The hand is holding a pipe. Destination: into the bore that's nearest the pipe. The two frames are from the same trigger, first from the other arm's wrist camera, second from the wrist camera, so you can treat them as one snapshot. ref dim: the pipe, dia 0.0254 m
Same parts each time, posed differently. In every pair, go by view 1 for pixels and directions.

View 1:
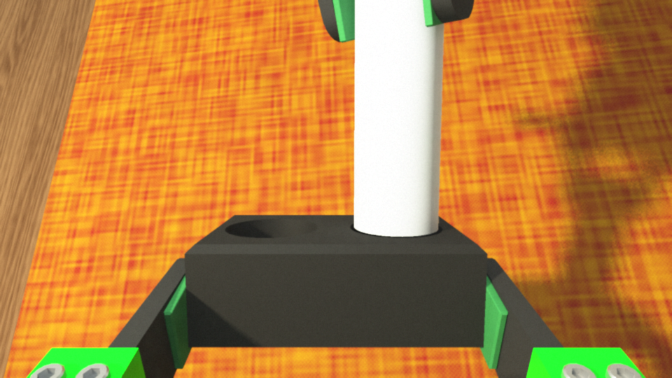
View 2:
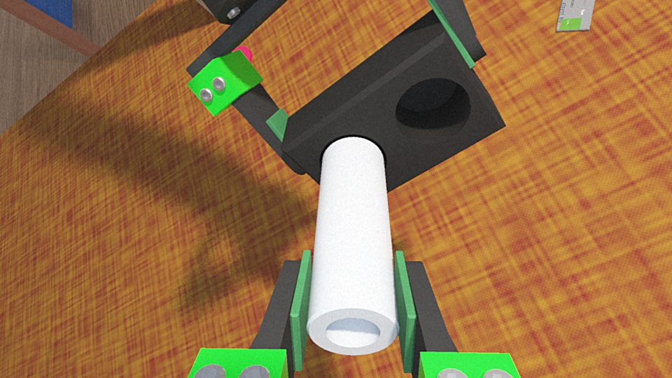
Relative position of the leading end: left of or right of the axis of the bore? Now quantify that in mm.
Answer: 0 mm
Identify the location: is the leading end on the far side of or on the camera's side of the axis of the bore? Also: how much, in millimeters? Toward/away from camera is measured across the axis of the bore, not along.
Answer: 0 mm
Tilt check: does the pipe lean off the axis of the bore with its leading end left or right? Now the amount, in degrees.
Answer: 0°

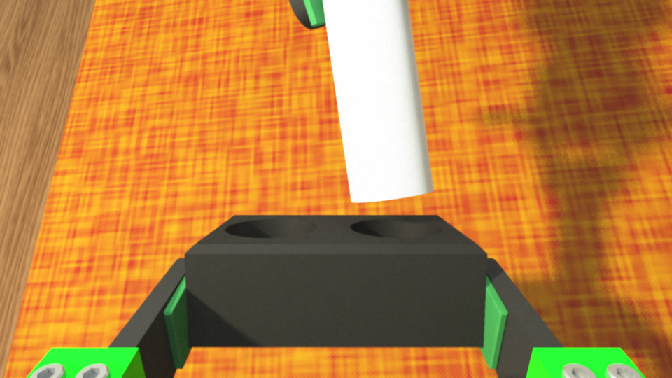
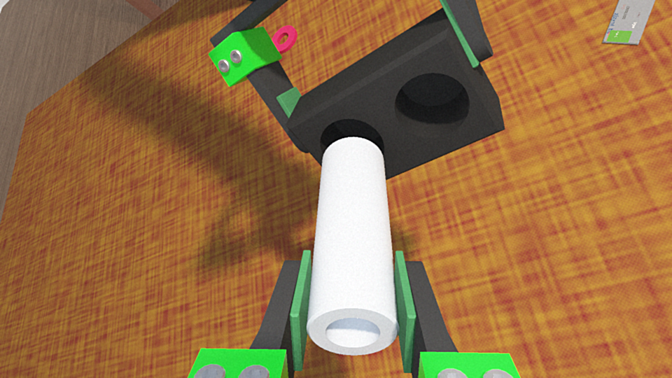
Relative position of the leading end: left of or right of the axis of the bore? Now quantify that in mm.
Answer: left, 1 mm
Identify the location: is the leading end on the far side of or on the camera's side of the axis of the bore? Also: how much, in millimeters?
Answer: far side, 2 mm
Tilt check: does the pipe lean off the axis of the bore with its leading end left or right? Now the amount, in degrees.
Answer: right, 9°

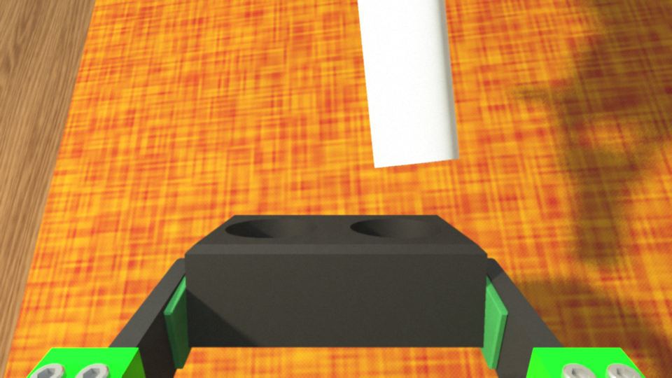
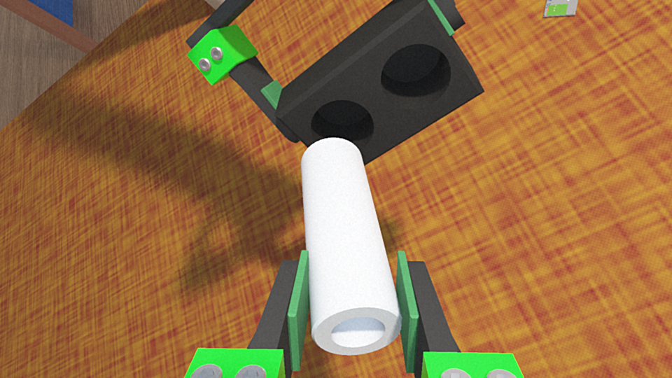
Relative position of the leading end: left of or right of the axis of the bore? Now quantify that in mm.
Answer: right, 6 mm
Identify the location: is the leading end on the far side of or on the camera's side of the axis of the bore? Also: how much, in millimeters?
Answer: far side, 2 mm
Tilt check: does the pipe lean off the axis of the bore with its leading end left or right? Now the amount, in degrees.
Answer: right, 7°

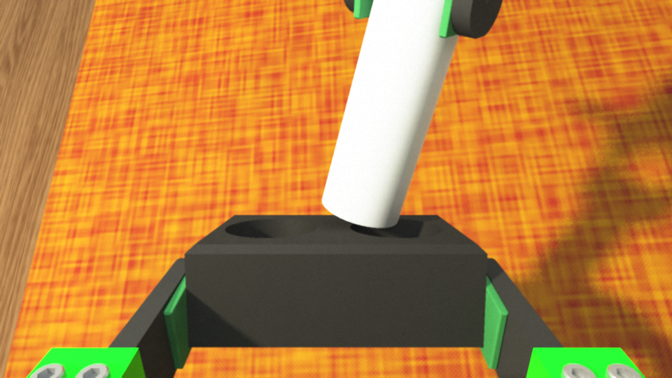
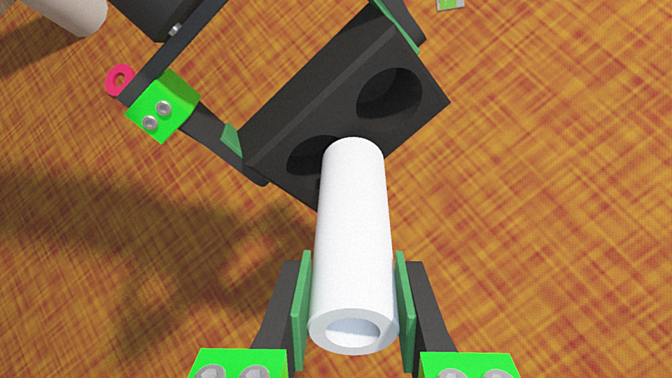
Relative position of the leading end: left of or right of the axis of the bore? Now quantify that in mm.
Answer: left, 11 mm
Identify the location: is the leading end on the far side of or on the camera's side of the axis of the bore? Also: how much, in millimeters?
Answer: far side, 7 mm
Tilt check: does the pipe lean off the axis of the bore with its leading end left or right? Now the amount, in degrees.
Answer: left, 15°

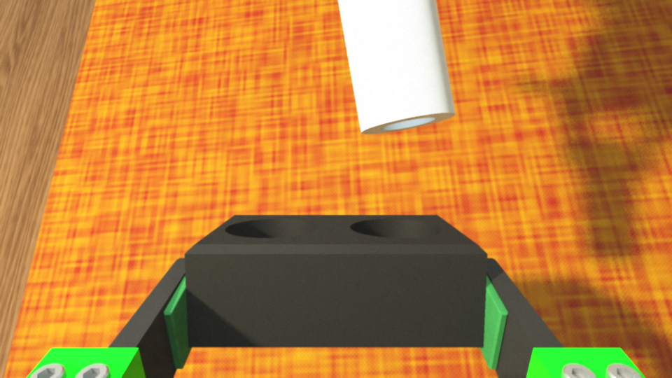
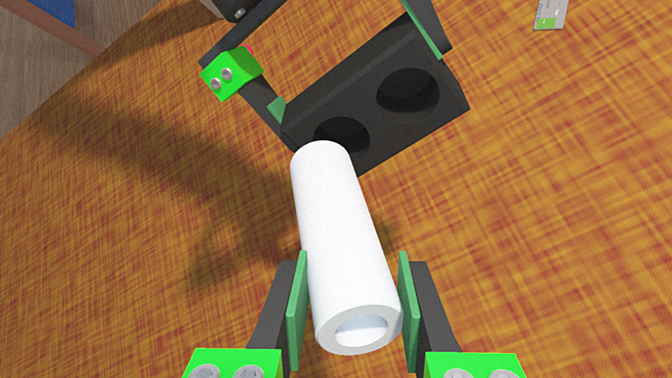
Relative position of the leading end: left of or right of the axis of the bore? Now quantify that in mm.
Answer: right, 3 mm
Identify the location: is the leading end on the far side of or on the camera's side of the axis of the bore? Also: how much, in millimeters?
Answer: camera's side, 11 mm
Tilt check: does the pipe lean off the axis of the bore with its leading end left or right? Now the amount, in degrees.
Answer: right, 11°

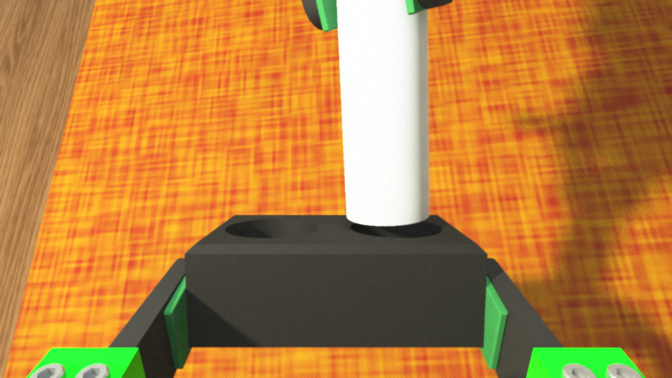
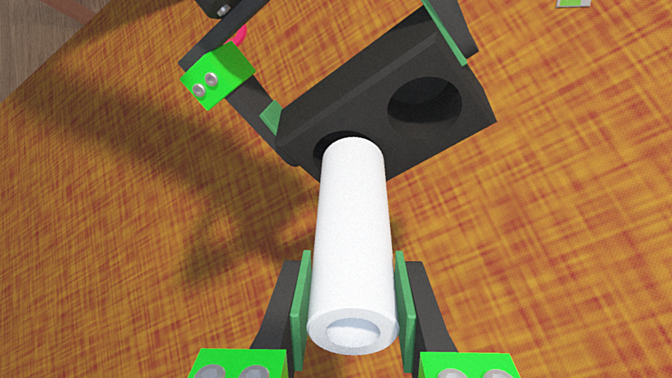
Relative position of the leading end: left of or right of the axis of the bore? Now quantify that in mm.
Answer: left, 2 mm
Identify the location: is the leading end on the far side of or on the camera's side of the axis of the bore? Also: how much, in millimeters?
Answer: far side, 2 mm
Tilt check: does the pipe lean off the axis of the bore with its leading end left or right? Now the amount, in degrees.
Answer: right, 2°
